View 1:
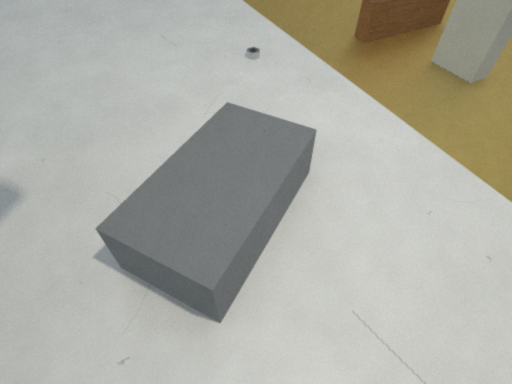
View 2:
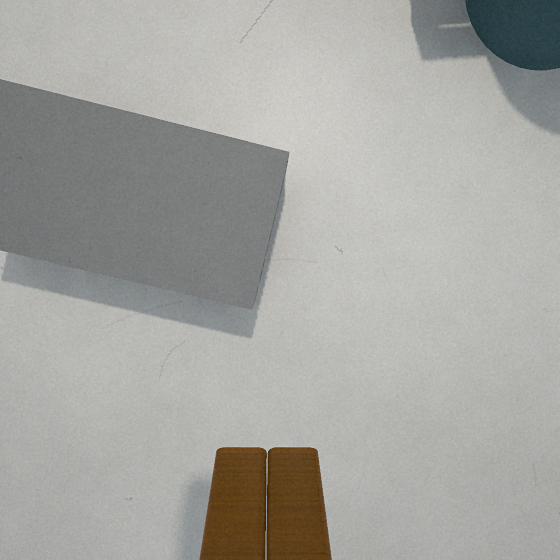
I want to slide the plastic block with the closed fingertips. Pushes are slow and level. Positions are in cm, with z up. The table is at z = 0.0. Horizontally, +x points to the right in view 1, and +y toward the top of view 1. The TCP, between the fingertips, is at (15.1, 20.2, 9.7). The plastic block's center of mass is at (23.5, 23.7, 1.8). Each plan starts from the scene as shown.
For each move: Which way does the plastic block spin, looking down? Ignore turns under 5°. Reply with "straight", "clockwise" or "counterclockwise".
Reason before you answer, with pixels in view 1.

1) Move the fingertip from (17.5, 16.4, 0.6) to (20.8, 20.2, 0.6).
Center of mass: (224, 194)
Path: (80, 336) to (169, 259)
Looking along the push, its line passes 0.2 cm right of the center of mass.
That leaves almost no lever to turn it.
Answer: straight

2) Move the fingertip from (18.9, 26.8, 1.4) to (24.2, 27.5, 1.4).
Center of mass: (224, 194)
Path: (156, 163) to (239, 155)
Looking along the push, its line passes 3.7 cm left of the center of mass.
Pushing on the left turns it clockwise.
Answer: clockwise

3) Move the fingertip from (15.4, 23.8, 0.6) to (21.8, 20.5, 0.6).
Center of mass: (224, 194)
Path: (91, 205) to (190, 255)
Looking along the push, its line passes 3.6 cm right of the center of mass.
Pushing on the right turns it counterclockwise.
Answer: counterclockwise

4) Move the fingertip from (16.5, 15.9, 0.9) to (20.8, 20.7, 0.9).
Center of mass: (224, 194)
Path: (50, 346) to (171, 248)
The line of the push goes through the center of mass.
That leaves almost no lever to turn it.
Answer: straight

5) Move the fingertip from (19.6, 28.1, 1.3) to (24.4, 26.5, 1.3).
Center of mass: (224, 194)
Path: (171, 150) to (241, 167)
Looking along the push, its line passes 2.9 cm left of the center of mass.
Pushing on the left turns it clockwise.
Answer: clockwise

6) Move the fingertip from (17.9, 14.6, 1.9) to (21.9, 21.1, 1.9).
Center of mass: (224, 194)
Path: (60, 374) to (189, 232)
The line of the push goes through the center of mass.
That leaves almost no lever to turn it.
Answer: straight

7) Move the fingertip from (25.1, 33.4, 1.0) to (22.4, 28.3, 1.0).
Center of mass: (224, 194)
Path: (253, 109) to (213, 152)
Looking along the push, its line passes 3.1 cm right of the center of mass.
Pushing on the right turns it counterclockwise.
Answer: counterclockwise

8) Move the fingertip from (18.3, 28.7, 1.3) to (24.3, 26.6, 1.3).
Center of mass: (224, 194)
Path: (154, 144) to (240, 165)
Looking along the push, its line passes 3.0 cm left of the center of mass.
Pushing on the left turns it clockwise.
Answer: clockwise
